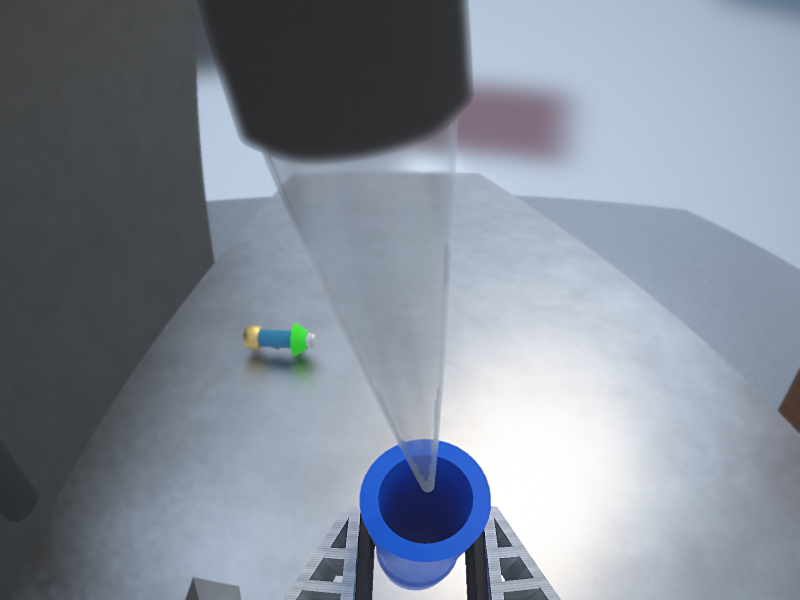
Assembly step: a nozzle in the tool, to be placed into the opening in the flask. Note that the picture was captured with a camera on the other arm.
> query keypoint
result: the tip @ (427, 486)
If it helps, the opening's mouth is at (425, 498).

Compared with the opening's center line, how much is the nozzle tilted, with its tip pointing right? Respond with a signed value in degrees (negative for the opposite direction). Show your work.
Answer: Tip at (427, 486)
50 mm back along its center line: (369, 183)
If it were straight, that would be at (464, 190)
The difference has a component of 97.1 px left
At about 18.85 px/mm, that's 97.1 / 18.85 = 5.2 mm
Its back end leans asin(5.2 / 50) = 6° that way, so its tip points right
Final answer: 6

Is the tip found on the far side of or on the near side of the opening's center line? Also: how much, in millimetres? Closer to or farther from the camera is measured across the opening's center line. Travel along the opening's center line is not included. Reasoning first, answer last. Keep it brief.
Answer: Tip at (427, 486), opening at (425, 498)
Gap along the axis ≈ 7.2 mm
Pushed straight in, it lands at (425, 498)
Its miss has a component of 0.1 px to the far side
Scale that way ≈ 5.65 px/mm
Offset = 0.1 / 5.65 = 0.0 mm
Final answer: 0.0 mm

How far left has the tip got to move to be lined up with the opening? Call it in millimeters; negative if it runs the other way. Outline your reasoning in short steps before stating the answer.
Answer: Tip at (427, 486), opening at (425, 498)
Gap along the axis ≈ 7.2 mm
Pushed straight in, it lands at (425, 498)
Its miss has a component of 0.0 px left
Scale that way ≈ 6.05 px/mm
Offset = 0.0 / 6.05 = 0.0 mm
Final answer: 0.0

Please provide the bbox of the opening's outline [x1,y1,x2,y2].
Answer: [378, 455, 472, 543]

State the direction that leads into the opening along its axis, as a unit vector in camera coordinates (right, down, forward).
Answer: [0.02, 0.67, 0.74]

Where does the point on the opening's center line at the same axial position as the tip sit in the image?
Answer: (427, 486)
